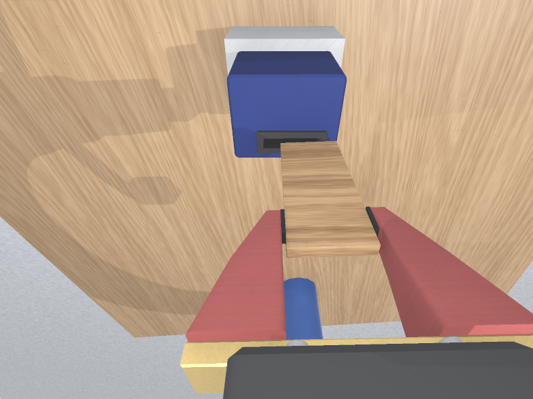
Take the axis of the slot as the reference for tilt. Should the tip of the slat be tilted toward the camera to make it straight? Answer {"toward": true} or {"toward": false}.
{"toward": true}

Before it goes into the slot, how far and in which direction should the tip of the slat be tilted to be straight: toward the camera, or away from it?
3° toward the camera

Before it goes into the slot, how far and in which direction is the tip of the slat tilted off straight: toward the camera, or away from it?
3° away from the camera

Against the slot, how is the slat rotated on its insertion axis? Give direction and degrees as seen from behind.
Anticlockwise 2°

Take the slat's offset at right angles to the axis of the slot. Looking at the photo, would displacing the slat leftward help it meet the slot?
Yes

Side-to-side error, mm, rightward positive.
10 mm

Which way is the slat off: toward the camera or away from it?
Away from the camera, 2 mm.

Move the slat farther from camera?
No
